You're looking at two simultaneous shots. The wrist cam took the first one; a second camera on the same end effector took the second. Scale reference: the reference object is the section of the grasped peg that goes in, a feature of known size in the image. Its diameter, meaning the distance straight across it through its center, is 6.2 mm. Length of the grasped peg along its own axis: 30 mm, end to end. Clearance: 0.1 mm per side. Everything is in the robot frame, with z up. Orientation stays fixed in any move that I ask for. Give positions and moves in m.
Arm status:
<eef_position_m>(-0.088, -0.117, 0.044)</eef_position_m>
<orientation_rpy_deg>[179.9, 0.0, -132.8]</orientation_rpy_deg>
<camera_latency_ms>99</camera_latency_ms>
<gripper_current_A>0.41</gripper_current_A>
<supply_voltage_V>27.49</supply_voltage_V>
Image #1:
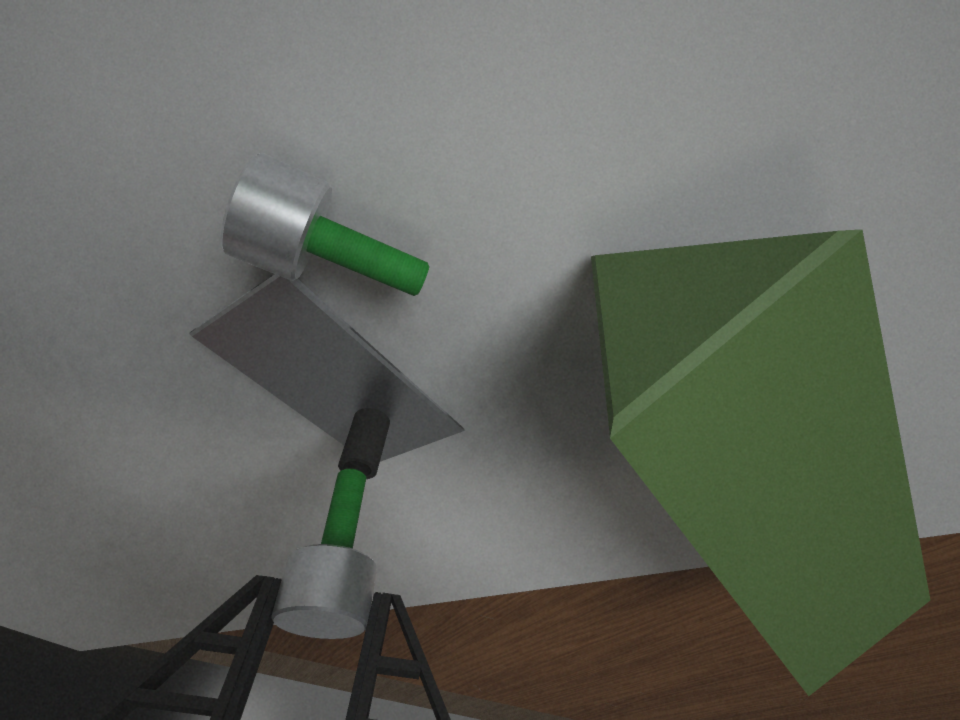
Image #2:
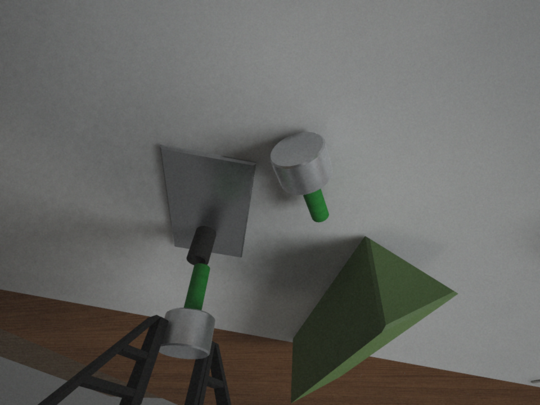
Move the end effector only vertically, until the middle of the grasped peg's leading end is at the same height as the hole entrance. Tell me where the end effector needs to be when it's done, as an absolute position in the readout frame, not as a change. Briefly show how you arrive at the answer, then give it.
Now at (-0.088, -0.117, 0.044)
Move by (0.000, 0.000, -0.004)
x: -0.088 + 0.000 = -0.088
y: -0.117 + 0.000 = -0.117
z: 0.044 - 0.004 = 0.040
Answer: (-0.088, -0.117, 0.040)

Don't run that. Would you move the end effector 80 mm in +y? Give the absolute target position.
(-0.088, -0.037, 0.044)
